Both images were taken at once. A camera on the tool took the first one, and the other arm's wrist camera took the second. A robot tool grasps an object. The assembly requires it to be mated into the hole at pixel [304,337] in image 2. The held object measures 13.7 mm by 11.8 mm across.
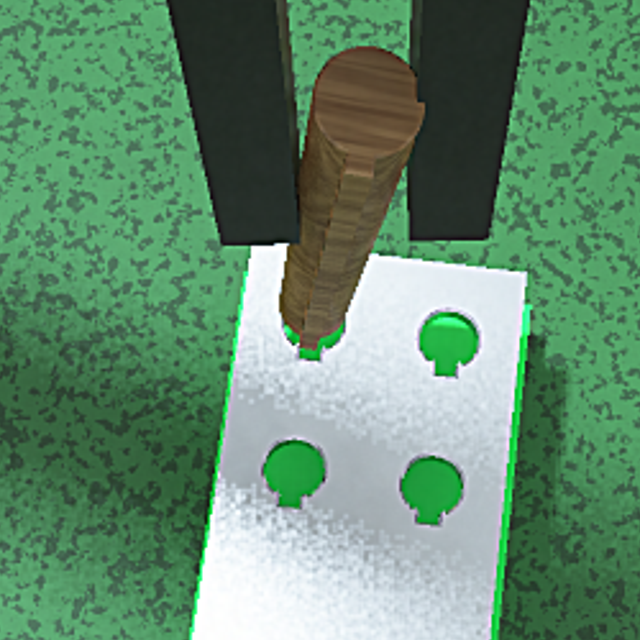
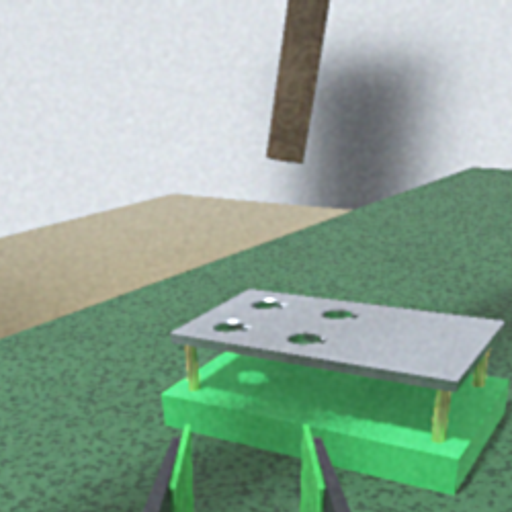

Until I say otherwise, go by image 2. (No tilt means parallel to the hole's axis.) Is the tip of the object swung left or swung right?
It's swung left.

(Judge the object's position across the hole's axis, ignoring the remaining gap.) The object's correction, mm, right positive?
7.2 mm

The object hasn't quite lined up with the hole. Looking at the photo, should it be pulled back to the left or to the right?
It should be pulled back to the right.

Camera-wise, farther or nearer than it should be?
Farther

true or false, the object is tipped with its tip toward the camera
true

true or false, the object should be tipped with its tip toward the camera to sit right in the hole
false
